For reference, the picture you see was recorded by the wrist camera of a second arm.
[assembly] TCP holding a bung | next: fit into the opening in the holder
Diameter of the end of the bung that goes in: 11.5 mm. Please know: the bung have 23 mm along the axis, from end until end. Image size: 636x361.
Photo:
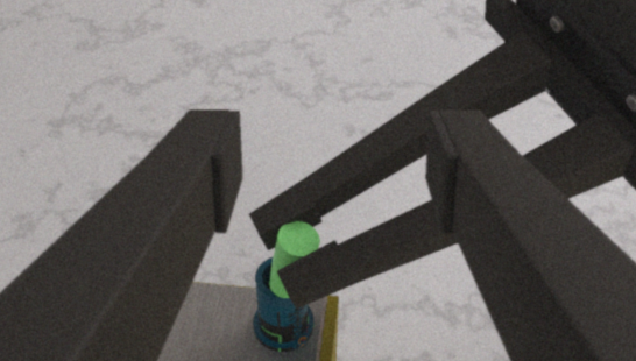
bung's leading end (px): (285,284)
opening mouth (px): (281,276)
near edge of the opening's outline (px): (282,292)
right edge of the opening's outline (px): (300,274)
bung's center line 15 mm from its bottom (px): (293,255)
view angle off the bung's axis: 35°
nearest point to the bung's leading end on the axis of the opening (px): (281,272)
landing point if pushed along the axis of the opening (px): (285,287)
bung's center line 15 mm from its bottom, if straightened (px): (283,253)
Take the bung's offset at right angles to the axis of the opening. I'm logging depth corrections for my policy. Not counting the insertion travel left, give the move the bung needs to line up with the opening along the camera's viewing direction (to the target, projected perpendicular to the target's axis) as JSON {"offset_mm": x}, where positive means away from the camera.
{"offset_mm": 4.5}
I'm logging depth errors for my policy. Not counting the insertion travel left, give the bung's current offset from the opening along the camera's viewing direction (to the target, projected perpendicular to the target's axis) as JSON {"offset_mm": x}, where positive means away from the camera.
{"offset_mm": -4.5}
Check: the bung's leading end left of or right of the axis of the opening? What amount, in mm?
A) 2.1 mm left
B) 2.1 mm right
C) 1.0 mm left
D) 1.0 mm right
D
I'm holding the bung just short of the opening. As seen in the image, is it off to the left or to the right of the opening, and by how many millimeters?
To the right, 1.0 mm
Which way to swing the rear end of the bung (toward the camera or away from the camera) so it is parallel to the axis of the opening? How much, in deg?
3° away
